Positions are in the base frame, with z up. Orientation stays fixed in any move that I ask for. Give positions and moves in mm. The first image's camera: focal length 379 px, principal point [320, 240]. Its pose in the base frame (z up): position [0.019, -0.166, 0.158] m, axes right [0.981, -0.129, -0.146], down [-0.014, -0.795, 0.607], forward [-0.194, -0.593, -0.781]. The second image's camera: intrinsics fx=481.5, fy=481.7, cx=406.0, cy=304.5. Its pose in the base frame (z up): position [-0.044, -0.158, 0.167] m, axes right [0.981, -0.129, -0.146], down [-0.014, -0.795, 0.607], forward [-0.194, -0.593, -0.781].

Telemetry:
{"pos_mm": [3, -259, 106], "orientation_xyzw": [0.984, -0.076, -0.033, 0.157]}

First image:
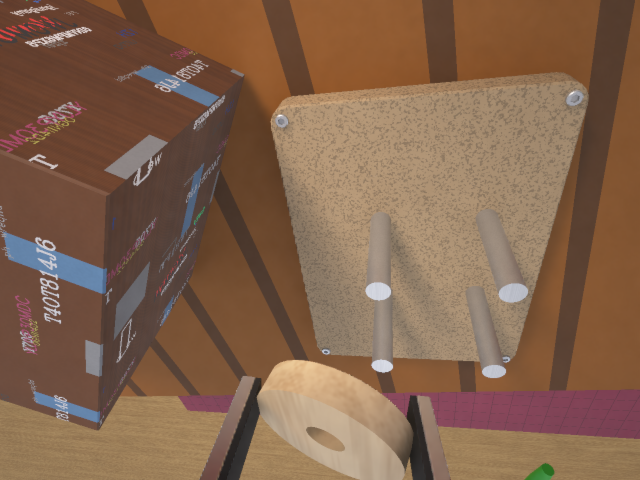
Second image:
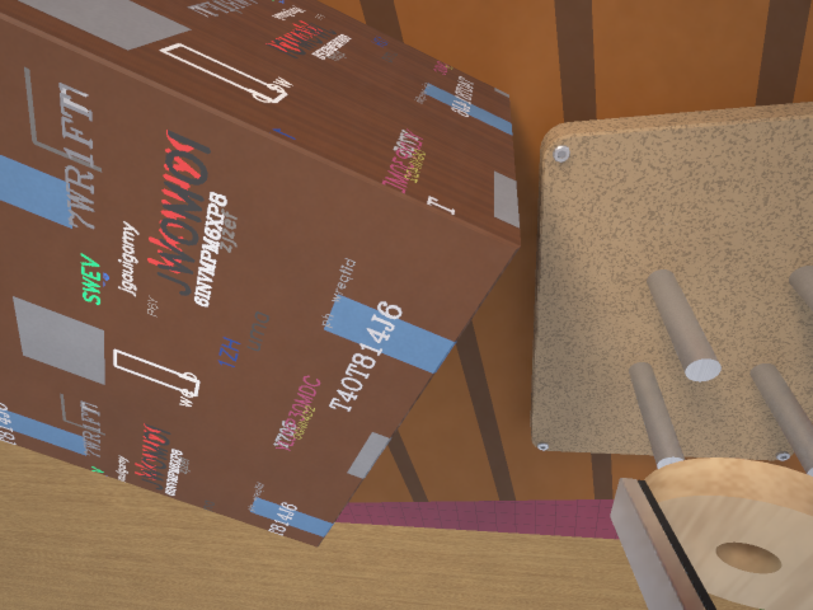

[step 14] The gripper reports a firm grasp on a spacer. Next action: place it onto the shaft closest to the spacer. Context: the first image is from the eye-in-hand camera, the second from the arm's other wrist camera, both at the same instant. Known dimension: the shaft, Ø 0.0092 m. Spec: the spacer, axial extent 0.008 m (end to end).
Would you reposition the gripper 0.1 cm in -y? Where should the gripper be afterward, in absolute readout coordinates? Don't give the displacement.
[3, -260, 106]
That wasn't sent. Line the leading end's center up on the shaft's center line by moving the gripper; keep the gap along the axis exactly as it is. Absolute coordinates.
[12, -266, 106]
